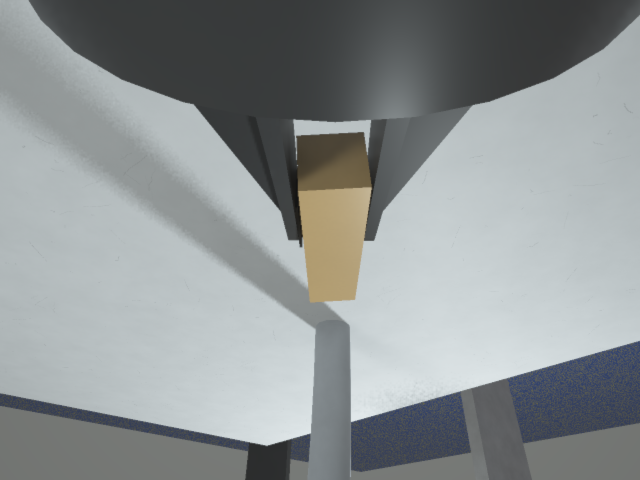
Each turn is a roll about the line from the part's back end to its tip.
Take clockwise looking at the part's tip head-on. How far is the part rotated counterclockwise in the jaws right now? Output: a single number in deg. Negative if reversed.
-4
